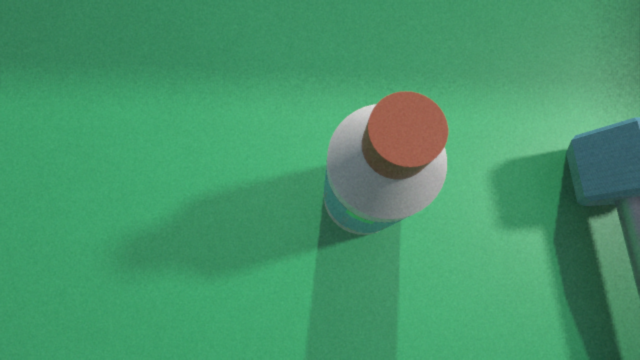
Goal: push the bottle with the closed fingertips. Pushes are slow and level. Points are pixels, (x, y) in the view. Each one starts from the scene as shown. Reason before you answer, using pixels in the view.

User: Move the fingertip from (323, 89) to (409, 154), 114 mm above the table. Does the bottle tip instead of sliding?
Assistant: Center of mass: (374, 177)
The push is 114 mm up, and the edge of the base is 27 mm past the center of mass.
Tipping takes table friction over about 0.2, and most tables have more.
Answer: Yes

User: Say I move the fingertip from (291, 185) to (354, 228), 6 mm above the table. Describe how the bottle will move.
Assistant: Center of mass: (374, 177)
The push is 6 mm up, and the edge of the base is 27 mm past the center of mass.
Tipping takes table friction over about 4.5, and most tables have less.
Answer: It slides along, and stays upright.

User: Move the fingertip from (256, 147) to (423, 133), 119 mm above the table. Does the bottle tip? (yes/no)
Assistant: Center of mass: (374, 177)
The push is 119 mm up, and the edge of the base is 27 mm past the center of mass.
Tipping takes table friction over about 0.2, and most tables have more.
Answer: yes
